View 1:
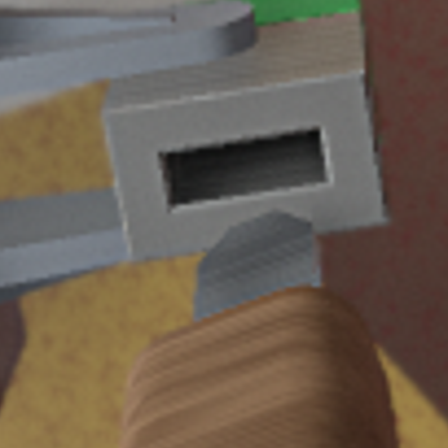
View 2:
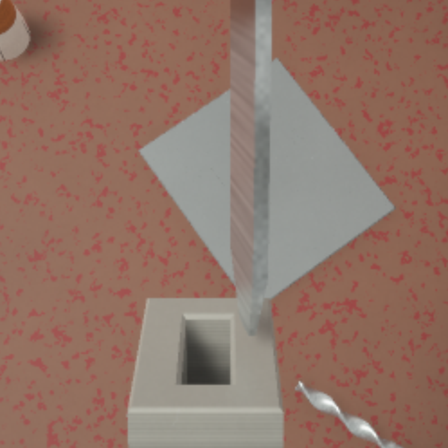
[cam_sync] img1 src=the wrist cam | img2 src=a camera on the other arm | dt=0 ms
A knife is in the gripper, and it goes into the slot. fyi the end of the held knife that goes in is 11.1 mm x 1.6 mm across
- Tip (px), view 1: (255, 222)
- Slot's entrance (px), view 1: (246, 169)
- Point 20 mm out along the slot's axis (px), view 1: (240, 241)
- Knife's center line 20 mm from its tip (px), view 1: (257, 299)
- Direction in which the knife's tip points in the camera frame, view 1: [-0.05, -0.26, 0.96]
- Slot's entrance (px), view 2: (207, 346)
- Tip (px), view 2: (247, 326)
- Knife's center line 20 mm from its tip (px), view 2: (248, 155)
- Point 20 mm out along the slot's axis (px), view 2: (206, 178)
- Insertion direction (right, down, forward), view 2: [0.00, 0.96, 0.28]
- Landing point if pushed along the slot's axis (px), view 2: (247, 345)
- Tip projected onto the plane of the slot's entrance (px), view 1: (256, 213)
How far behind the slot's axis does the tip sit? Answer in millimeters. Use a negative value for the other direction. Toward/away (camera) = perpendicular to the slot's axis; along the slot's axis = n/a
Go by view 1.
4.4
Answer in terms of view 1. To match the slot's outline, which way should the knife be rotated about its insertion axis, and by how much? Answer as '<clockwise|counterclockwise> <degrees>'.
clockwise 12
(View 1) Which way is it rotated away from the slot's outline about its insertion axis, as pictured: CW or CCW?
CCW
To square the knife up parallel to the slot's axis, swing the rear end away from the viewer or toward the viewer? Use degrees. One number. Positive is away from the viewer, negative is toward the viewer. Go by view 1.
0
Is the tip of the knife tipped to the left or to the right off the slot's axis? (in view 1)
Left
